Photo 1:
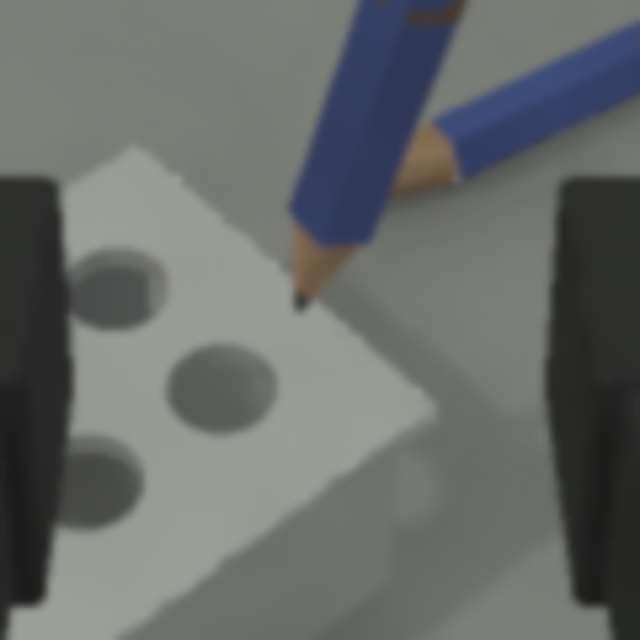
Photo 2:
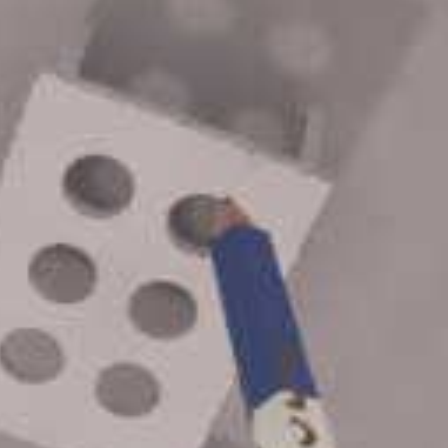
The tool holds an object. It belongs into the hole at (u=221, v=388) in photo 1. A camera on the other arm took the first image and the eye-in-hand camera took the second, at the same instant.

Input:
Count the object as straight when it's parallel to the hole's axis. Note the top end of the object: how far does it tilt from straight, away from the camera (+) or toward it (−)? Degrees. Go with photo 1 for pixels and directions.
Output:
-4.8°

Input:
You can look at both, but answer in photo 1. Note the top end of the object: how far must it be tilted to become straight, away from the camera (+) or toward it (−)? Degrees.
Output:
4.8°

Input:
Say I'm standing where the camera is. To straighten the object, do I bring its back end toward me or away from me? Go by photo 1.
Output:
Away

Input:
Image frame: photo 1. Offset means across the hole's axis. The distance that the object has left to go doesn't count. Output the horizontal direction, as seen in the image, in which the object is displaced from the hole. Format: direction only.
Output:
right

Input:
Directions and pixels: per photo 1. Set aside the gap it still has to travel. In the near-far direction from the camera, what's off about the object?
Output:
It's too far from the camera.

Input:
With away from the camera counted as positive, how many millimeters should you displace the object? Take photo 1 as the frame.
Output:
-5 mm

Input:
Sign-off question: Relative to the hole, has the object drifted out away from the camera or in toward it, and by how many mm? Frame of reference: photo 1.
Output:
Out away from the camera, 5 mm

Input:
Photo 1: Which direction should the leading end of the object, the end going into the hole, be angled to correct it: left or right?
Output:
right

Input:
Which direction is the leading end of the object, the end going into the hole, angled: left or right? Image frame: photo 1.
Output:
left
